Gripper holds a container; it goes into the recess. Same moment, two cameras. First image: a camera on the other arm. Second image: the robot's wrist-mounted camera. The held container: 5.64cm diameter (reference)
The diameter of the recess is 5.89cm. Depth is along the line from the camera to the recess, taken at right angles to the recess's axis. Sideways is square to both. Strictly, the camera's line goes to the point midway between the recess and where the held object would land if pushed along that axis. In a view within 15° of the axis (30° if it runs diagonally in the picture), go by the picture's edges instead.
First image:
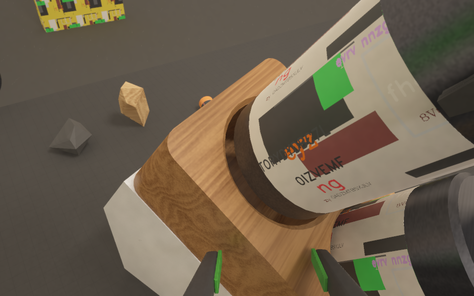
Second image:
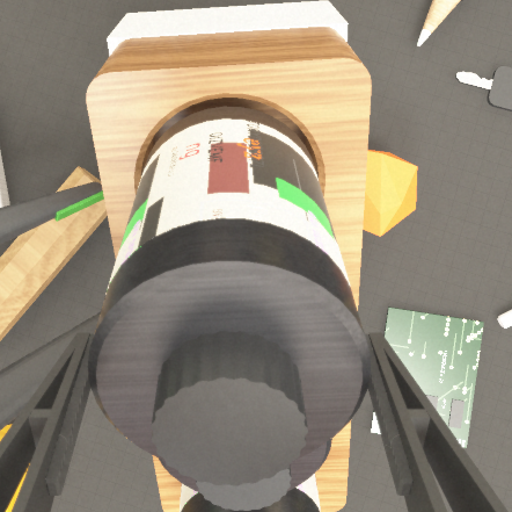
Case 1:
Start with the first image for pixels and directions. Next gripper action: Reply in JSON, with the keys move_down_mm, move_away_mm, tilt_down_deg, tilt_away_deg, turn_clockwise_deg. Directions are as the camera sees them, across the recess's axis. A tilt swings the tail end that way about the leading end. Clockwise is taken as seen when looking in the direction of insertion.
{"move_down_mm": 0.2, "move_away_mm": 0.1, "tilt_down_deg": 0, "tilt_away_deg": 0, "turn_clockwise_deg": 0}
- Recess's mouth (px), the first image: (285, 157)
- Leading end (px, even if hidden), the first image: (287, 156)
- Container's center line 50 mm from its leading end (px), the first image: (386, 97)
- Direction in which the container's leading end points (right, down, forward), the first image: [-0.51, 0.39, 0.77]
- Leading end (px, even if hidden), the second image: (229, 187)
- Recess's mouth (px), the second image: (229, 186)
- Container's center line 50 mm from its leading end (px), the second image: (229, 276)
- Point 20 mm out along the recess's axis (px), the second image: (229, 216)
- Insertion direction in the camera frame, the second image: [0.00, -0.50, 0.87]
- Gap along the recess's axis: 1 mm
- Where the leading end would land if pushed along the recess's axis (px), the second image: (229, 186)
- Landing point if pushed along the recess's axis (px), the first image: (285, 157)
